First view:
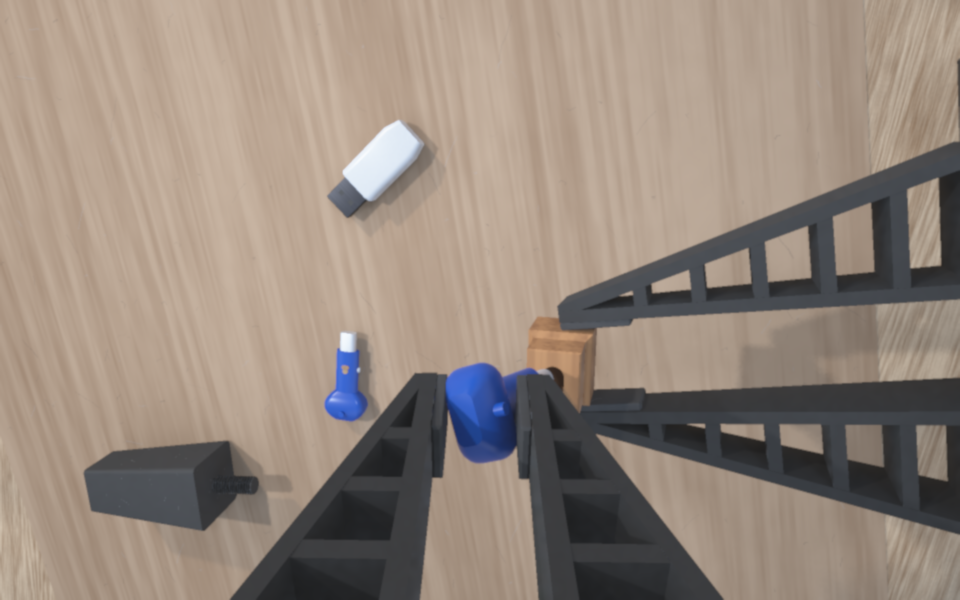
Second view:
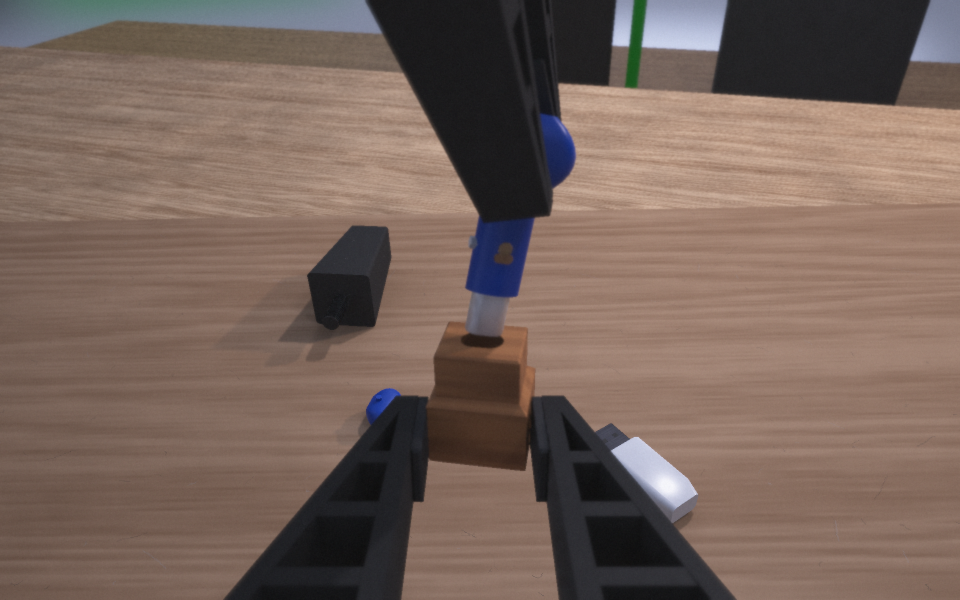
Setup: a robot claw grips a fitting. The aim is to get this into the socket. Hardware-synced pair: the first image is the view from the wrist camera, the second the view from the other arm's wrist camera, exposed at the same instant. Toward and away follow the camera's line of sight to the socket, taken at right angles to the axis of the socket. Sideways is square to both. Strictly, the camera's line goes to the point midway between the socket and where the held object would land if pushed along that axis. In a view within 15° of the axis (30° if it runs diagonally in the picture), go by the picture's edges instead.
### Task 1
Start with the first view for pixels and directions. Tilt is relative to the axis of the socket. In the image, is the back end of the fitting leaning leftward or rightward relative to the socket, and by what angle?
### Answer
Leftward, 15.2°
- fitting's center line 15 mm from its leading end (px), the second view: x=499, y=251
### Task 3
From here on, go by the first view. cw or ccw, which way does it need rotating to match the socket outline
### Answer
cw
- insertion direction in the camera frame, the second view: [0.01, 0.88, 0.47]
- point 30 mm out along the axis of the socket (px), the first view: x=528, y=440
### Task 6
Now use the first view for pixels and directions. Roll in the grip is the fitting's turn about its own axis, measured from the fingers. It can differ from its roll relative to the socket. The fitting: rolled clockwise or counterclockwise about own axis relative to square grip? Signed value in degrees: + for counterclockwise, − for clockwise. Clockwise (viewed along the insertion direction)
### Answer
17.9
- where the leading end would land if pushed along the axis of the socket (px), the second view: x=483, y=336
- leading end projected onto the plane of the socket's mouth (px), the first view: x=547, y=382
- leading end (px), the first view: x=546, y=383
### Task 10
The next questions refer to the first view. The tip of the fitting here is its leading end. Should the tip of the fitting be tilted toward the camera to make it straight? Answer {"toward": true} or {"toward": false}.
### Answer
{"toward": true}
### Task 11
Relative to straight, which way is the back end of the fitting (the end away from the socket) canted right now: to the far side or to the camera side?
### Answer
Camera side
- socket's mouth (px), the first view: x=552, y=382
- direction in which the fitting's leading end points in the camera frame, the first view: [0.46, -0.05, 0.89]
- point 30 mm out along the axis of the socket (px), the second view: x=479, y=177
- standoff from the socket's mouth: 1 mm
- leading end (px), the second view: x=483, y=331
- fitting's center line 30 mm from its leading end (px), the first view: x=487, y=410
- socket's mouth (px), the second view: x=482, y=340
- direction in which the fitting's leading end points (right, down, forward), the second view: [-0.19, 0.94, 0.29]
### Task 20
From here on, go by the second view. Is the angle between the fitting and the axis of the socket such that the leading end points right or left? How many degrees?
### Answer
left, 11.7 degrees
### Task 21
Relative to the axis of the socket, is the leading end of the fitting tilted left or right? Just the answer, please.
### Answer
left
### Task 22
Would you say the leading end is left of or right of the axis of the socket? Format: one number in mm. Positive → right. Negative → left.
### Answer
0
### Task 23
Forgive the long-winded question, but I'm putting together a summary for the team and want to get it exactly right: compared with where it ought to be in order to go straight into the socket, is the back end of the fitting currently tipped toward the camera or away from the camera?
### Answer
Away
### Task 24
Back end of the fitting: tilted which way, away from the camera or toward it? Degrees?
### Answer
Away from the camera, 10.9°
